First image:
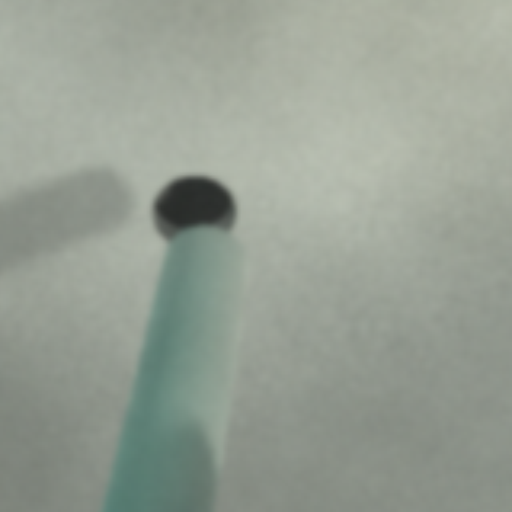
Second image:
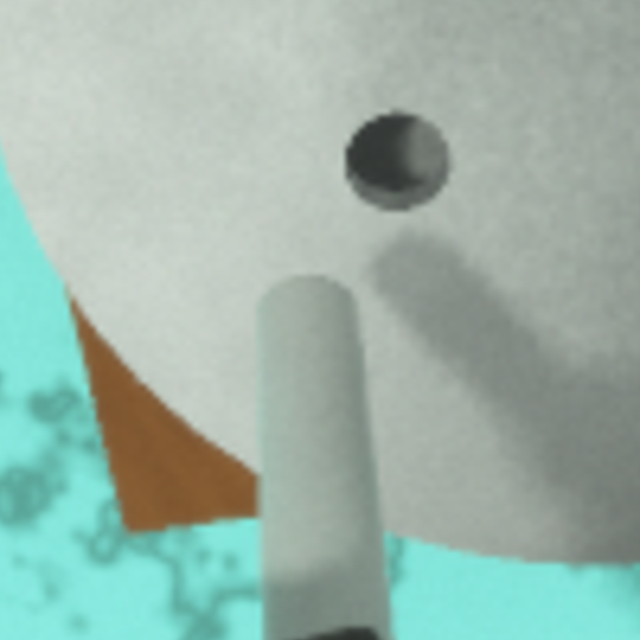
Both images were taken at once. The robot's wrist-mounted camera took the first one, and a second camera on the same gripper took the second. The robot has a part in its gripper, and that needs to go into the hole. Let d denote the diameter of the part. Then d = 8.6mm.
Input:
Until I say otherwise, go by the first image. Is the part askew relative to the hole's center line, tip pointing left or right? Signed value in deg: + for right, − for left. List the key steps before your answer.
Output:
Tip at (206, 263)
30 mm back along its center line: (169, 452)
If it were straight, that would be at (224, 455)
The difference has a component of 53.8 px left
At about 12.38 px/mm, that's 53.8 / 12.38 = 4.3 mm
Its back end leans asin(4.3 / 30) = 8° that way, so its tip points right
Answer: +8
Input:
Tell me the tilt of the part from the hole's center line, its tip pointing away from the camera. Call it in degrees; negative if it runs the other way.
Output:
+1
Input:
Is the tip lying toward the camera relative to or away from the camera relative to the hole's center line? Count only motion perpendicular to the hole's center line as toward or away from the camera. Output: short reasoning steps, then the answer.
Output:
The first image: tip at (206, 263), hole at (194, 212)
The second image: tip at (307, 318), hole at (397, 162)
Let g be the gap along the axis, d the offset away from the first image's camera, and s the offset to the right in the first image
s ≈ 0.8 mm
In the first image it looks 5.1 mm out along the axis: 0.49 g + 0.87 d = 5.1
In the second image it looks 11.7 mm out along the axis: 0.39 g - 0.27 d - 0.88 s = 11.7
Solving: g = 25.8 mm, d = -8.7 mm
Answer: Toward
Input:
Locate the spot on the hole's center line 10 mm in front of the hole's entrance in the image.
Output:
(197, 256)
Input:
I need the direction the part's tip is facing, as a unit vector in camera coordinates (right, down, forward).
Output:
[0.15, -0.43, 0.89]
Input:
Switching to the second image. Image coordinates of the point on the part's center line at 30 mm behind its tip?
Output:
(324, 581)
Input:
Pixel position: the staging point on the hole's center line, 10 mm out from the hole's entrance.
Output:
(402, 206)
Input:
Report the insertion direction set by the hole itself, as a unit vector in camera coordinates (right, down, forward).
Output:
[0.00, -0.43, 0.90]
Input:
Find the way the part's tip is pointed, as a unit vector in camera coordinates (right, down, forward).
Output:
[-0.04, -0.55, 0.83]
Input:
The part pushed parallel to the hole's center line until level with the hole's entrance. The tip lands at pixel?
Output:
(309, 189)
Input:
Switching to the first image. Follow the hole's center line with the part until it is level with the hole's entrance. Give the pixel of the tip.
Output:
(195, 147)
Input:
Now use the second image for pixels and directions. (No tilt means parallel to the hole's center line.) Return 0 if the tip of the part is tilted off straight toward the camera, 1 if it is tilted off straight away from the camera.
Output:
0
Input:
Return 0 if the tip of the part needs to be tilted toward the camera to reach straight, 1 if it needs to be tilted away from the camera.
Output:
1
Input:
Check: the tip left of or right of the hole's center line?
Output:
Left
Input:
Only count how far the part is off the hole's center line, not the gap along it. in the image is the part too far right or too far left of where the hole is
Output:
too far left
